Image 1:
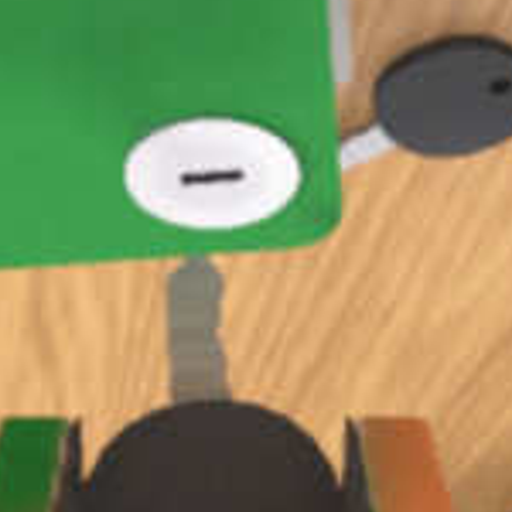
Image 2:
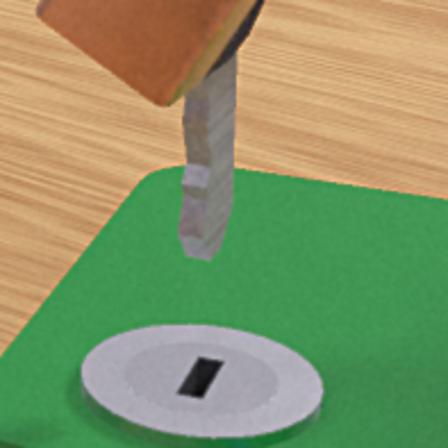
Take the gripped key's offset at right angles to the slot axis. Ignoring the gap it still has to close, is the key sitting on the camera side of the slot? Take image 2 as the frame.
No

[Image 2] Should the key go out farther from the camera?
No

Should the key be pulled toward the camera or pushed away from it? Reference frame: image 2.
pulled

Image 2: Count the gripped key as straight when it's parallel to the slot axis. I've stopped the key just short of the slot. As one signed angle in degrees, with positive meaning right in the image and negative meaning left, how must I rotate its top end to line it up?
3°

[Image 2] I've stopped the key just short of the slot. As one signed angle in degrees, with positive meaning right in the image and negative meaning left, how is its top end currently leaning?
-3°

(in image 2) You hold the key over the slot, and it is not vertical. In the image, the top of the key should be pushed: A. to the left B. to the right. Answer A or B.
B

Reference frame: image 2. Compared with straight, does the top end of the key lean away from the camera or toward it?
toward

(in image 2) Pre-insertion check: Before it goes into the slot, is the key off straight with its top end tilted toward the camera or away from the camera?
Its top end is tilted 3° toward the camera.

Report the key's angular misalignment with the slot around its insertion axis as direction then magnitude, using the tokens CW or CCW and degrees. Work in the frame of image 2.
CW 7

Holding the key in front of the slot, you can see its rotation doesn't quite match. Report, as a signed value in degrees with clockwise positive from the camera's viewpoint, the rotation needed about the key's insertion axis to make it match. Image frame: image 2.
-7 degrees

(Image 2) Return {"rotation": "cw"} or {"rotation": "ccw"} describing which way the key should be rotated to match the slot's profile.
{"rotation": "ccw"}

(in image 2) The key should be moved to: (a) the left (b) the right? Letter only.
b

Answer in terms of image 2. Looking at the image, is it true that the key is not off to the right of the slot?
Yes

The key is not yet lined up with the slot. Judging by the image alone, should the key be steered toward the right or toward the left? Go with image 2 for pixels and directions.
Toward the right
